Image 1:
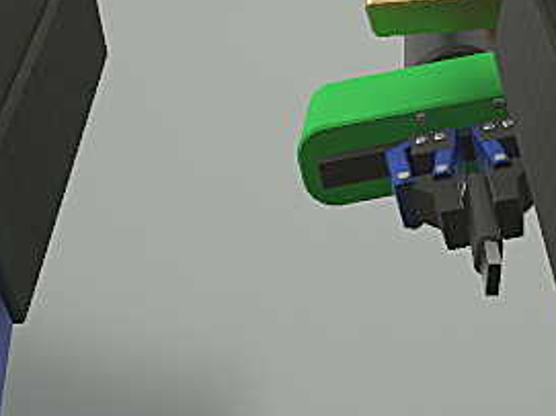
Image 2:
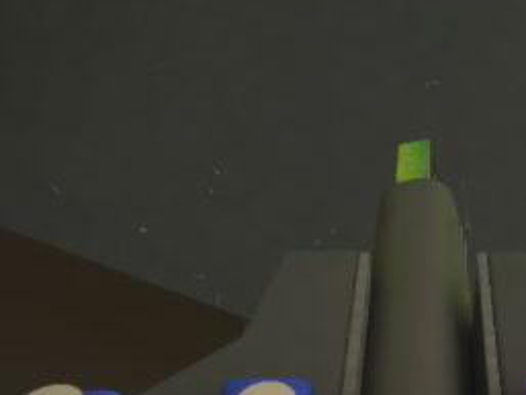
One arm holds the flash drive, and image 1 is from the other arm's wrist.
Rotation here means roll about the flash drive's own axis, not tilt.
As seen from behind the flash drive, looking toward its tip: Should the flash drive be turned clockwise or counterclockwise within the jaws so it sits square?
Clockwise

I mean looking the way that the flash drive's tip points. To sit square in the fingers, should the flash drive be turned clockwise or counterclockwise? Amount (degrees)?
Clockwise, 15°

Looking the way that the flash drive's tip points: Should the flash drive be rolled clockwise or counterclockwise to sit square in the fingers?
Clockwise

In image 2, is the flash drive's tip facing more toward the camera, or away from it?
Away

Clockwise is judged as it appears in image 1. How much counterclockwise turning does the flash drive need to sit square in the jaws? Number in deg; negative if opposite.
15
